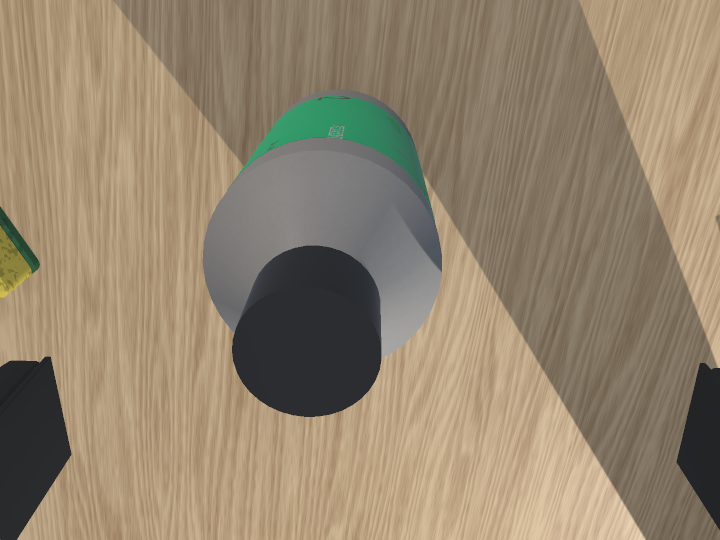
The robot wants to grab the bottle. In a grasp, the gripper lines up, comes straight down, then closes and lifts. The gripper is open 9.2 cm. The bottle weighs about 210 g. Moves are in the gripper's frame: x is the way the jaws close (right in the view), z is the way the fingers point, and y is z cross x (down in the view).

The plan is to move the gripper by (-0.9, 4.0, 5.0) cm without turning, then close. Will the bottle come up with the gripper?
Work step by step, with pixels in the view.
Open fingertips: (144, 423) and (525, 427)
Their height above the table: 11.1 cm
Way in: clear.
Between the pads: nothing. They close 0.9 cm to the side of it.
Answer: No.

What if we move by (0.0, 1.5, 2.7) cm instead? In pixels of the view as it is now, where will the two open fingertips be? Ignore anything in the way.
(135, 391) and (610, 397)

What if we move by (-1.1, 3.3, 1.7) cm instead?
(76, 494) and (556, 501)

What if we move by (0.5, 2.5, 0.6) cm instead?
(131, 504) and (670, 512)

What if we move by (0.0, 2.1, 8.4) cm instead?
(206, 294) and (539, 296)

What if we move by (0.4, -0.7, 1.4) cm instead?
(114, 321) and (681, 326)
